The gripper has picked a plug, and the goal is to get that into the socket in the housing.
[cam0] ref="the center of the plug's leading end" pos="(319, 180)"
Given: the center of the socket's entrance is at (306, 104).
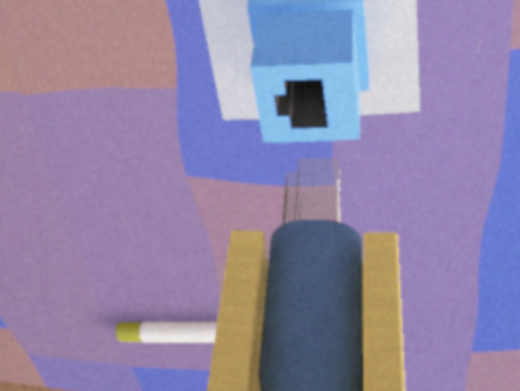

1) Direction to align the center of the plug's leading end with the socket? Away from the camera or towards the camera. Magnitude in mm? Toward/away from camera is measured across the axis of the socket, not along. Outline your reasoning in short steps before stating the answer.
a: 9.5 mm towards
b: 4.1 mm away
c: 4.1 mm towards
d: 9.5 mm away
Tip at (319, 180), socket at (306, 104)
Gap along the axis ≈ 14.9 mm
Pushed straight in, it lands at (322, 122)
Its miss has a component of 16.4 px away from the camera
Scale that way ≈ 4.02 px/mm
Offset = 16.4 / 4.02 = 4.1 mm
=> c
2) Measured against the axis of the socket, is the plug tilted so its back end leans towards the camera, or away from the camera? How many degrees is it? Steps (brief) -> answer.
Tip at (319, 180)
30 mm back along its center line: (313, 326)
If it were straight, that would be at (313, 326)
The difference has a component of 0.0 px towards the camera
At about 3.63 px/mm, that's 0.0 / 3.63 = 0.0 mm
Its back end leans asin(0.0 / 30) = 0° that way
=> 0°
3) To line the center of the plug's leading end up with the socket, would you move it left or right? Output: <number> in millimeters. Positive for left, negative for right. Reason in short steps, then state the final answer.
Tip at (319, 180), socket at (306, 104)
Gap along the axis ≈ 14.9 mm
Pushed straight in, it lands at (322, 122)
Its miss has a component of 16.9 px right
Scale that way ≈ 5.54 px/mm
Offset = 16.9 / 5.54 = 3.1 mm
=> 3.1
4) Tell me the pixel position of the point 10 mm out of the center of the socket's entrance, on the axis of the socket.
(303, 143)
